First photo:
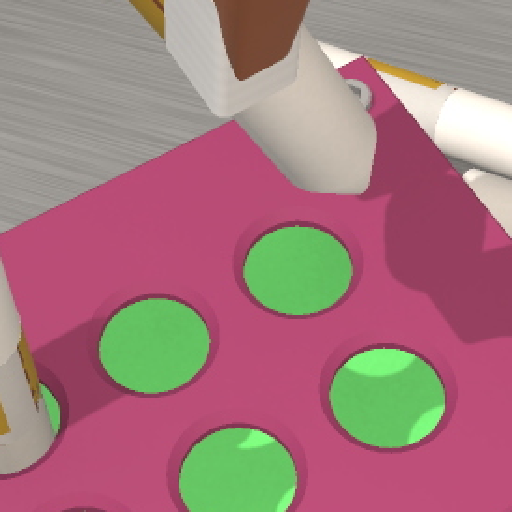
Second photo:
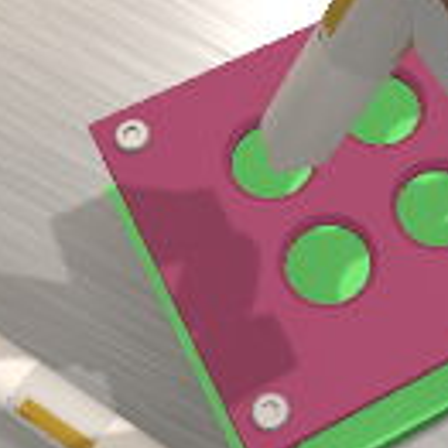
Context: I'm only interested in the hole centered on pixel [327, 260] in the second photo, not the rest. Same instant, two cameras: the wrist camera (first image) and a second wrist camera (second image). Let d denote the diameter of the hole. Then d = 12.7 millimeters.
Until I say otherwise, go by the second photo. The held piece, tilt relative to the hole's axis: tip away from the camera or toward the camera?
Toward

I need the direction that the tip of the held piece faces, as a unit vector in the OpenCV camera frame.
[-0.40, 0.48, 0.78]

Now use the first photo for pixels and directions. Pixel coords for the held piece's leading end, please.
[357, 183]

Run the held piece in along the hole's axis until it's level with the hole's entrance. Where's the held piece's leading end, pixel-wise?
[353, 301]

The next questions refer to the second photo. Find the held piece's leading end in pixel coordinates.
[277, 165]

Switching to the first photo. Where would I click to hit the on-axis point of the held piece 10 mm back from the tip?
[323, 140]

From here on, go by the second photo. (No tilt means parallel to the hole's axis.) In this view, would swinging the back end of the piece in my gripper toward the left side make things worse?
No

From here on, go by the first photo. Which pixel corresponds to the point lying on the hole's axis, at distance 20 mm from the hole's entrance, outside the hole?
[295, 162]

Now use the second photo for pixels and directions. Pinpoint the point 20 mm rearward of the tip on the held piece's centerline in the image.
[327, 90]

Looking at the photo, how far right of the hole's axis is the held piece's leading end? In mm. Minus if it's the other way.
-5

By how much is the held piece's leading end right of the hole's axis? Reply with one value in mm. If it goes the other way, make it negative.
-5

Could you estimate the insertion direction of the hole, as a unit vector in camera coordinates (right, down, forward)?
[-0.06, 0.40, 0.91]

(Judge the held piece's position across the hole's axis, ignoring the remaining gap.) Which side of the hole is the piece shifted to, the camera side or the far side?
The far side, 7 mm.

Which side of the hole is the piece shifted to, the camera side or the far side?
The far side, 7 mm.

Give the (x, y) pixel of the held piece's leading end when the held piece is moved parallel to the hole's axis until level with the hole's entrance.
[288, 224]

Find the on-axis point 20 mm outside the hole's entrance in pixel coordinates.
[323, 215]

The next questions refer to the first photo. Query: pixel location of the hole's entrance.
[297, 261]

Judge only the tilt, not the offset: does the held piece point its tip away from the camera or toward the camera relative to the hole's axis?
Away

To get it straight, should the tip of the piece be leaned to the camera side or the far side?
Lean it 8° to the camera side.
